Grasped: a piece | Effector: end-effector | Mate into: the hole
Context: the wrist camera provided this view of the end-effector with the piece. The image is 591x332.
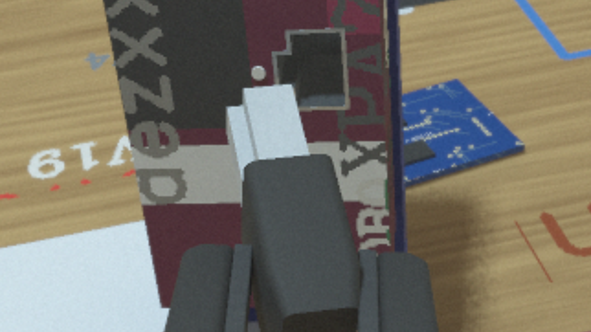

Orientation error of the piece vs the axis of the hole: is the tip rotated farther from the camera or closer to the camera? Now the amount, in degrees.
12.2° closer
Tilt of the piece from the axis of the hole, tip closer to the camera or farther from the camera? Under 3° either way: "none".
Closer
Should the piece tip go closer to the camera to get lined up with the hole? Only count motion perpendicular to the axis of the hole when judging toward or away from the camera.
Yes
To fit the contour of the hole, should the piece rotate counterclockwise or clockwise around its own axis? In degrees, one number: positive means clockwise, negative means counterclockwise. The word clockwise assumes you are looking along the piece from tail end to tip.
-6.8
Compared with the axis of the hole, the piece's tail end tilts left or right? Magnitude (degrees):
16.4° right
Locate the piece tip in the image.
(265, 114)
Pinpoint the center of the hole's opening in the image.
(318, 70)
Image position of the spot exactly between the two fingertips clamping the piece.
(305, 261)
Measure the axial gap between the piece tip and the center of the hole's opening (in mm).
9.6
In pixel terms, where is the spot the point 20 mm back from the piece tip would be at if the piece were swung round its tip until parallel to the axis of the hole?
(250, 200)
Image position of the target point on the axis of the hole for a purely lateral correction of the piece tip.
(313, 106)
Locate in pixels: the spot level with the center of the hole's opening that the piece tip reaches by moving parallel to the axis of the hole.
(272, 78)
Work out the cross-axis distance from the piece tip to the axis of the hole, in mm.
6.8
